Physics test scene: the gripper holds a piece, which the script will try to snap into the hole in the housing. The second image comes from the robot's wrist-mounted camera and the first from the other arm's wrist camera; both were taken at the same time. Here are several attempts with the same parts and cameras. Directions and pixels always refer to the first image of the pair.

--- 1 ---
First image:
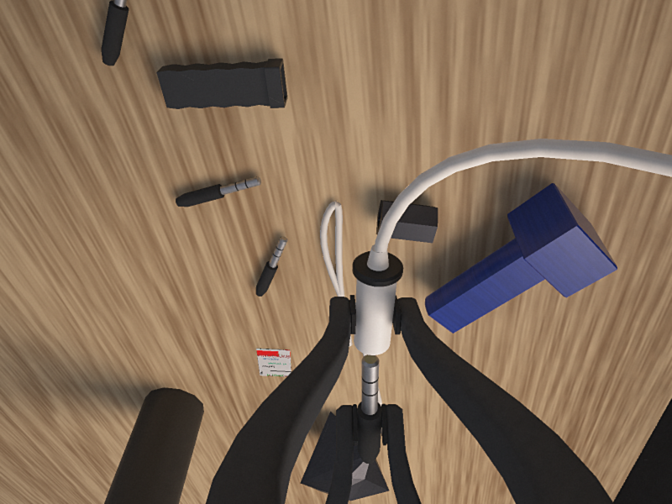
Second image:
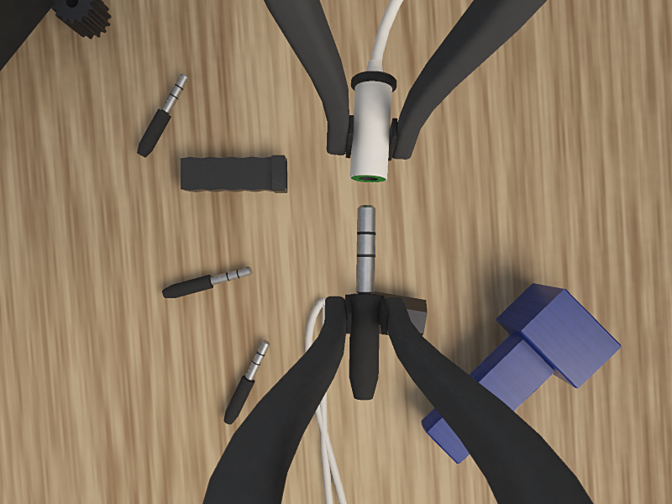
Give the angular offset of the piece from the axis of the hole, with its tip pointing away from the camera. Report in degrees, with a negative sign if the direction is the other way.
0
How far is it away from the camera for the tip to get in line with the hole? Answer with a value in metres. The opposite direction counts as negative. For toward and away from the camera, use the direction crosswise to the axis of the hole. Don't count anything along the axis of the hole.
0.0000
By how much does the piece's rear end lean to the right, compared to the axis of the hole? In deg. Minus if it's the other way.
+2
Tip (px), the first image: (370, 359)

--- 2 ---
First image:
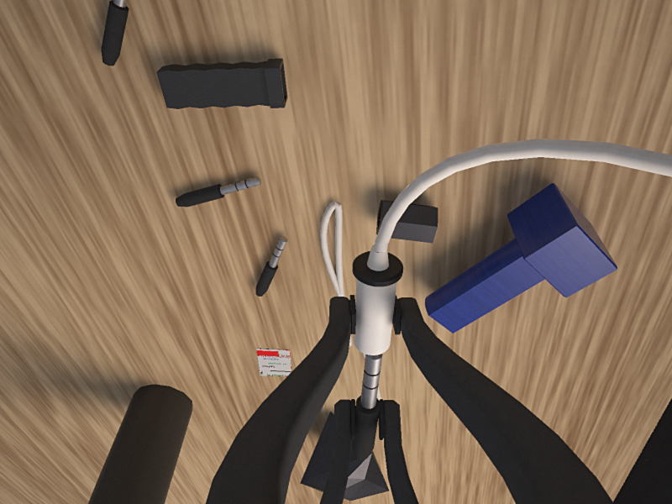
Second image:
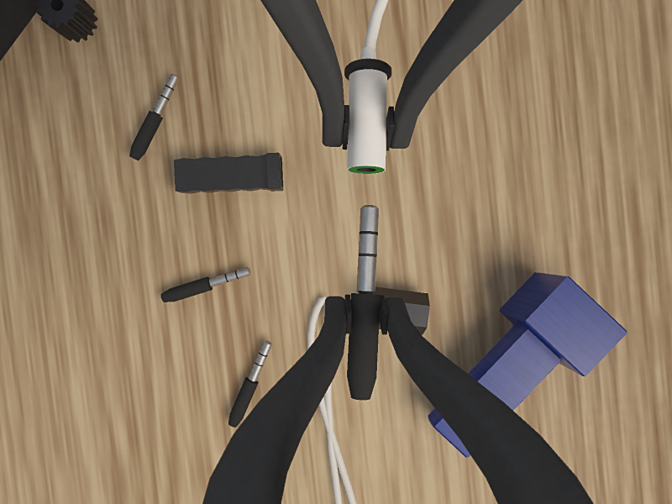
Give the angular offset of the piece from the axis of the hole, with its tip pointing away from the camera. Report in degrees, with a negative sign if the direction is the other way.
+2
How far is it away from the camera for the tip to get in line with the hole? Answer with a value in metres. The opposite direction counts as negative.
-0.0056
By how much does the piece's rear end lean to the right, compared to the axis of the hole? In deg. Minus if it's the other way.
-2
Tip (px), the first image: (374, 351)
